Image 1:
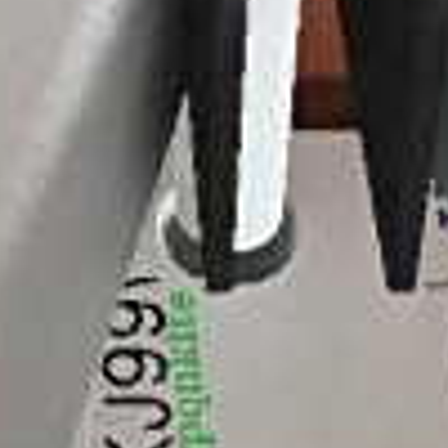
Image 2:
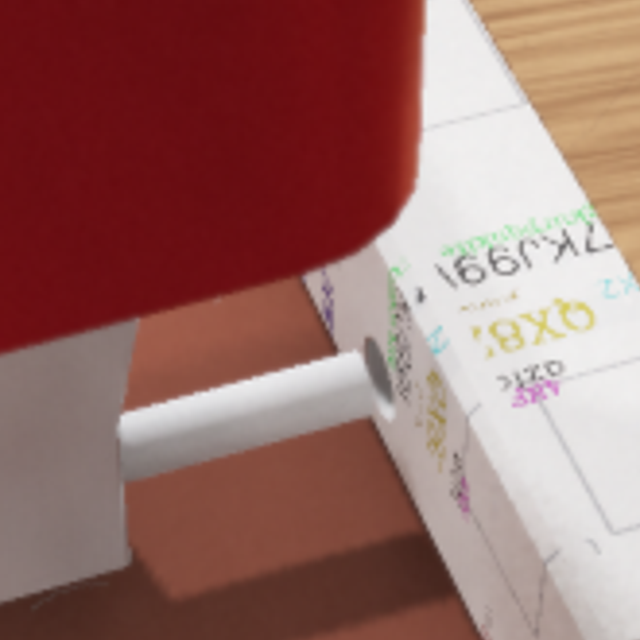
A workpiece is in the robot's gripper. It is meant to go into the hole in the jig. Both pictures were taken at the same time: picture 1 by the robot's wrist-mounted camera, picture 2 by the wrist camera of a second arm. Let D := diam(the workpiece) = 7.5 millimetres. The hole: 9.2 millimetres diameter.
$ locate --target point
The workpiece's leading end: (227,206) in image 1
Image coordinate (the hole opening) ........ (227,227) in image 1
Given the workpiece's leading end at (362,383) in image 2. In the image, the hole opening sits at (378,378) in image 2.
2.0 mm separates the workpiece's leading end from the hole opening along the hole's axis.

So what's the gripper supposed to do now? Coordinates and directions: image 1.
It's lined up and straight, so push it straight in.
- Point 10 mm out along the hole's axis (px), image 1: (232,131)
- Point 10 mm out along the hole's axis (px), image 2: (297,400)
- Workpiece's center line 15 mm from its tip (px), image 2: (239,417)
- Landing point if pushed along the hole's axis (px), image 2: (378,379)
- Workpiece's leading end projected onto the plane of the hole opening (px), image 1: (226,225)

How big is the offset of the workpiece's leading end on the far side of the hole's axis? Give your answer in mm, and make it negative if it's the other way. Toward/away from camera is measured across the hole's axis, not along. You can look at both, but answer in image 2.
0
